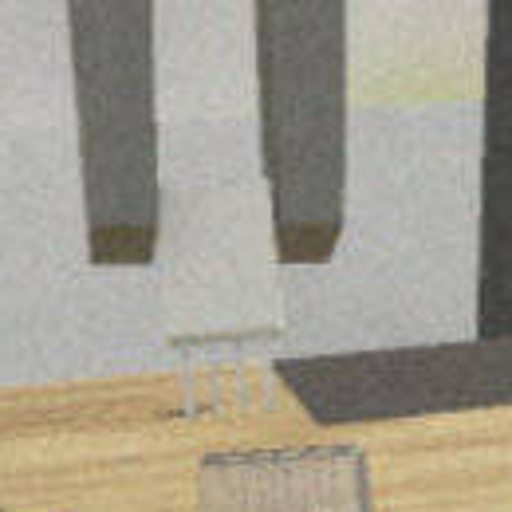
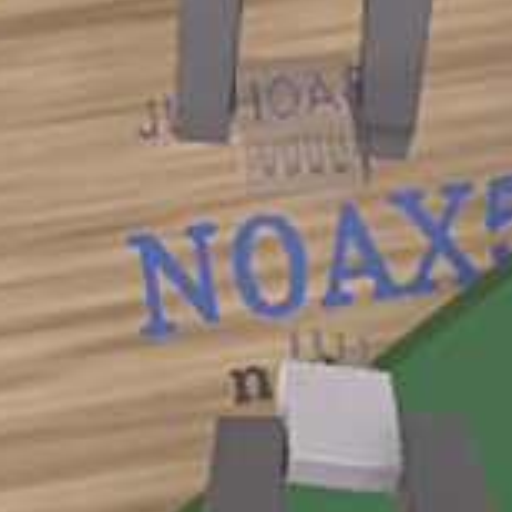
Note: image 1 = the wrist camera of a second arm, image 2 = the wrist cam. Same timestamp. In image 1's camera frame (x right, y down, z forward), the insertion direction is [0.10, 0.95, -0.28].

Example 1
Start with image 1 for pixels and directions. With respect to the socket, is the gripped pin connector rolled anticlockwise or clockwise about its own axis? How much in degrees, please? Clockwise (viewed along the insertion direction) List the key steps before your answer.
Across its tip, its midline runs from (186,420) to (275,411)
Matched to the socket, that would run from (186,418) to (275,413)
So it's rolled about 11° clockwise
=> 11 degrees clockwise

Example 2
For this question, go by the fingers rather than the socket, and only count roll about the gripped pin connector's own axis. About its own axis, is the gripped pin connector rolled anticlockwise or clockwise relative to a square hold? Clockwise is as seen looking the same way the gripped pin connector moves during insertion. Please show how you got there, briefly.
Across its tip, its midline runs from (186,420) to (275,411)
Square in the fingers, that would run from (186,418) to (275,413)
So it's rolled about 11° clockwise
=> Clockwise

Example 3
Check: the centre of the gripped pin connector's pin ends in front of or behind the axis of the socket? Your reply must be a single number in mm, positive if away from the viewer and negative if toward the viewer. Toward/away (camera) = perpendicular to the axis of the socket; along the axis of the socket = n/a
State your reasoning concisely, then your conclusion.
Image 1: tip at (231,415), socket at (278,454)
Image 2: tip at (327,334), socket at (306,170)
Let g be the gap along the axis, d the offset away from image 1's camera, and s the offset to the right in image 1
s ≈ -3.8 mm
In image 1 it looks 4.1 mm out along the axis: 0.98 g - 0.21 d = 4.1
In image 2 it looks 17.9 mm out along the axis: 0.49 g + 0.84 d - 0.25 s = 17.9
Solving: g = 7.6 mm, d = 15.8 mm
=> 15.8

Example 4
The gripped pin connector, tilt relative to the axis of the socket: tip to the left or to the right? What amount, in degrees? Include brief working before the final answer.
Tip at (231,415)
20 mm back along its center line: (215,217)
If it were straight, that would be at (210,215)
The difference has a component of 4.4 px to the right
At about 10.3 px/mm, that's 4.4 / 10.3 = 0.4 mm
Its rear end leans asin(0.4 / 20) = 1° that way, so its tip points to the left
=> 1 degree left

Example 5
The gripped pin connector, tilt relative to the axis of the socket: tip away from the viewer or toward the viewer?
Toward

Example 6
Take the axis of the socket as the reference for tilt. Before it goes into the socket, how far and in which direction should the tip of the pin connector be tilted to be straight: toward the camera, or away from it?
2° away from the camera

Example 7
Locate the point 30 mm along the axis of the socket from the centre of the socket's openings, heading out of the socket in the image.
(242,126)

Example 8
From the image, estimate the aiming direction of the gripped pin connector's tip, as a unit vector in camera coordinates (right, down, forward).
[0.08, 0.95, -0.31]

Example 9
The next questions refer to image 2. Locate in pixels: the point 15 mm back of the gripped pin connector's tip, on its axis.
(338,423)

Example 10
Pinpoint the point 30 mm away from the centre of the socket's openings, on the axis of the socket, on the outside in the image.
(334,329)

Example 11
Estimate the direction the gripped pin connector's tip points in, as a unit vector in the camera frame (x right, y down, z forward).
[-0.03, -0.50, 0.86]

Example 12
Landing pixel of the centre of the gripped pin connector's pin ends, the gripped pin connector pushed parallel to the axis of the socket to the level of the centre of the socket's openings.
(321,295)

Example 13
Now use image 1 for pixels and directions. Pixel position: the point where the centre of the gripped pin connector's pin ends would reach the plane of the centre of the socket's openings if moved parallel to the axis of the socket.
(239,494)
